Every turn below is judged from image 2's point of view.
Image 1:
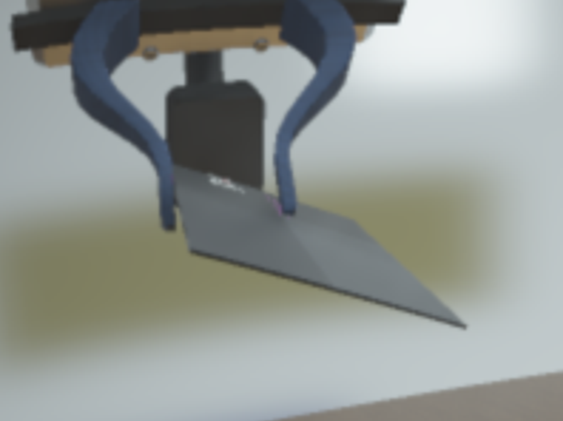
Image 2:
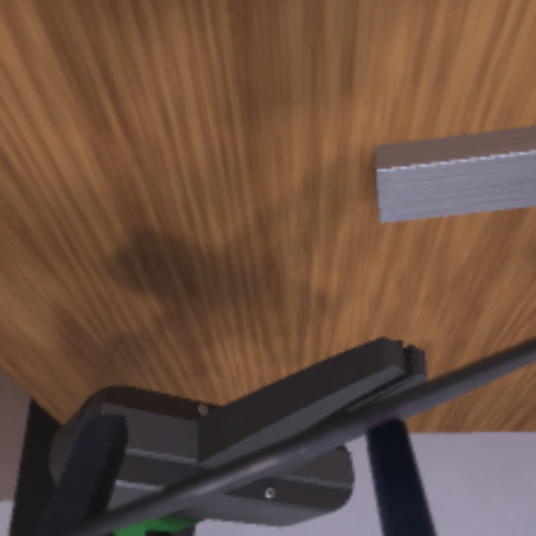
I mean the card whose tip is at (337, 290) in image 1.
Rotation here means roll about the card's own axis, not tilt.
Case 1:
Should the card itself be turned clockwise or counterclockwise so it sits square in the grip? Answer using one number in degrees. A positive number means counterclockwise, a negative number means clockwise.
-22
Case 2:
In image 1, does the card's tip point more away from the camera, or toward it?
Toward
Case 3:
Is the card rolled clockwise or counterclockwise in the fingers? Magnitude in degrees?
Counterclockwise, 22 degrees
